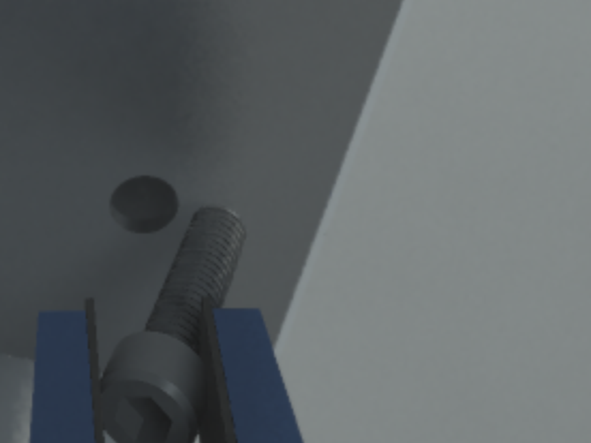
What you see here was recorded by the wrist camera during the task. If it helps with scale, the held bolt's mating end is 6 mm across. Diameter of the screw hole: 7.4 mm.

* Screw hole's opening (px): (144, 204)
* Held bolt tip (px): (219, 227)
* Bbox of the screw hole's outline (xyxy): [109, 175, 178, 233]
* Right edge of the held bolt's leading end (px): (247, 229)
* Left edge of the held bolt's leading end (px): (192, 225)
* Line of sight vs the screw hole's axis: 38°
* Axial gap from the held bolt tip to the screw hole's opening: 8.4 mm
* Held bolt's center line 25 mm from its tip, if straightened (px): (258, 419)
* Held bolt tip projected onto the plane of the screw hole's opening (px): (209, 176)

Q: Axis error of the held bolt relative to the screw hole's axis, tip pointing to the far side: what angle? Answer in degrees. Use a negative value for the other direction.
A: 5

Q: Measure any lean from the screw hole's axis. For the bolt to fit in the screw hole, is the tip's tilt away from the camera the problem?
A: Yes

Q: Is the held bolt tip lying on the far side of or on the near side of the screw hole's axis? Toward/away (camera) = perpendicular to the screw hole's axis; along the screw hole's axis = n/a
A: Near side

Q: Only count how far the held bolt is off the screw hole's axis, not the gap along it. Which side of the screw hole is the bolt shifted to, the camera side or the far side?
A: The camera side, 2.4 mm.

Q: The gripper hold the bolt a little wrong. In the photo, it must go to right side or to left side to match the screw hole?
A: Left side

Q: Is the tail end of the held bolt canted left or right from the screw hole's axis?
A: Left

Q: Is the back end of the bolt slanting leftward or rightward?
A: It slants leftward.
